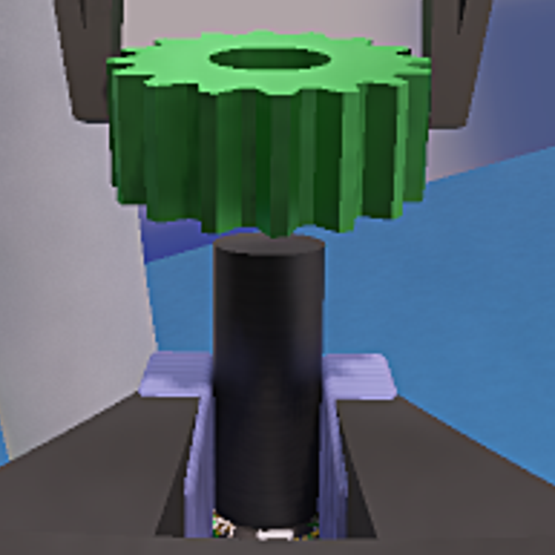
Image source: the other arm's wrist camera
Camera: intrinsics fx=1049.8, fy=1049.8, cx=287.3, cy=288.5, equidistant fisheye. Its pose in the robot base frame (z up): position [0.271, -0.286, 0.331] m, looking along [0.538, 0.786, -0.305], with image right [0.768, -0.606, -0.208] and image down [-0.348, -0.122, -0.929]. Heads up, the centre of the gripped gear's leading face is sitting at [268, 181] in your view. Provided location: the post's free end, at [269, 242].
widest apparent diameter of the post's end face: 112 px
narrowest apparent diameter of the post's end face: 23 px
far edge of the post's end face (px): [269, 232]
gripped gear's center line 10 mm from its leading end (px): [269, 77]
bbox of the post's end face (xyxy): [213, 232, 325, 254]
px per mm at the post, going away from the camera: 2.1
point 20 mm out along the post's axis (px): [272, 35]
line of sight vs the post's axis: 78°
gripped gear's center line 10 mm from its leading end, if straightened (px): [270, 75]
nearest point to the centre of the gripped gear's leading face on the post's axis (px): [270, 178]
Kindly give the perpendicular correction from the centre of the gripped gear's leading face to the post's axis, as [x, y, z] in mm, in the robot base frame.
[1.3, 1.5, -0.2]
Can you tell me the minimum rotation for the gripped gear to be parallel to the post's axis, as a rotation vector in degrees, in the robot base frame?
[-7, 6, 2]
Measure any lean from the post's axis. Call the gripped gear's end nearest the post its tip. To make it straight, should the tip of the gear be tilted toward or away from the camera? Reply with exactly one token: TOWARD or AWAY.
TOWARD
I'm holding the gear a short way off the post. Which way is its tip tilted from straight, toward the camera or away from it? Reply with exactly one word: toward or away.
away
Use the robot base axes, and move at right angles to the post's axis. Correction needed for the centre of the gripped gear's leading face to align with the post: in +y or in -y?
+y
